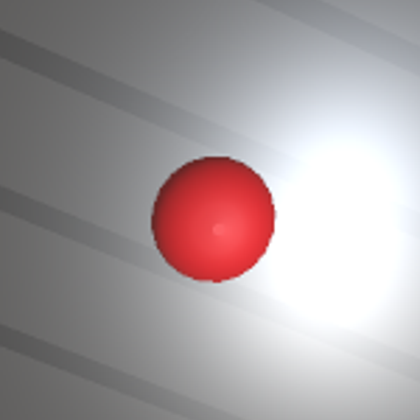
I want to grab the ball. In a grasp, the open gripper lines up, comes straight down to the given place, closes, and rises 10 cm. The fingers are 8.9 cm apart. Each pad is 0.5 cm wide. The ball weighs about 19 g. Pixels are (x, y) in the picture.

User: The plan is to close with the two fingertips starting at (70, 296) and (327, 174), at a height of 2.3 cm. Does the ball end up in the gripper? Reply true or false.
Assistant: true
